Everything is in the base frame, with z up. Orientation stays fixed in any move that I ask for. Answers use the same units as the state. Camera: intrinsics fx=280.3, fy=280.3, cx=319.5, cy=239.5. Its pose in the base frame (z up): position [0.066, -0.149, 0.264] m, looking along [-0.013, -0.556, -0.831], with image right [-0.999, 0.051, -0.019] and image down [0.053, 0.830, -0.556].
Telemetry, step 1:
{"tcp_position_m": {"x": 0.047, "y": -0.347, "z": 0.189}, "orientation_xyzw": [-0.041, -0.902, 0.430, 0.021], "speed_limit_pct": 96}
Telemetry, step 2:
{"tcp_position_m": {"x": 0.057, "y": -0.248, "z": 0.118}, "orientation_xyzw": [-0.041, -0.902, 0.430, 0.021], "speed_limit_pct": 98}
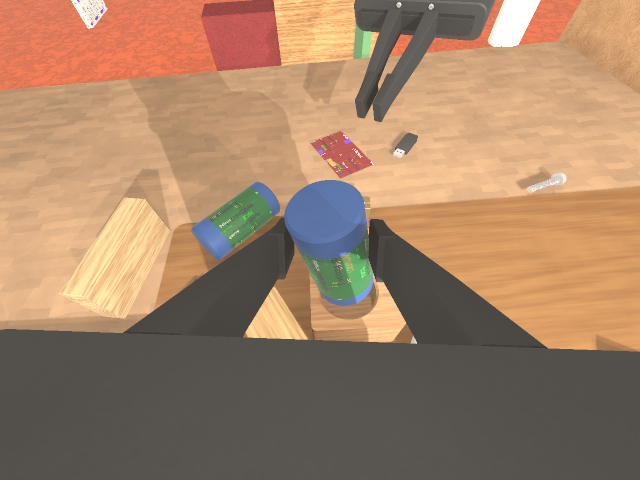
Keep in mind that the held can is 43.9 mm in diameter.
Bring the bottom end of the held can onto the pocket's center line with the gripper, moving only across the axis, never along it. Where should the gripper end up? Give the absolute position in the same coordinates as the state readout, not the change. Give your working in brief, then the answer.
Now at {"x": 0.057, "y": -0.248, "z": 0.118}
Move by {"x": -0.003, "y": 0.001, "z": 0.000}
x: 0.057 - 0.003 = 0.054
y: -0.248 + 0.001 = -0.247
z: 0.118 + 0.000 = 0.118
So: {"x": 0.054, "y": -0.247, "z": 0.118}
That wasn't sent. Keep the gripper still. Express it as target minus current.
{"x": 0.000, "y": 0.000, "z": 0.000}
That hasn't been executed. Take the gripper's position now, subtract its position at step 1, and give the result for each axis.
{"x": 0.010, "y": 0.099, "z": -0.071}
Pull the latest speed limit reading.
98%
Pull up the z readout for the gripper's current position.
0.118 m
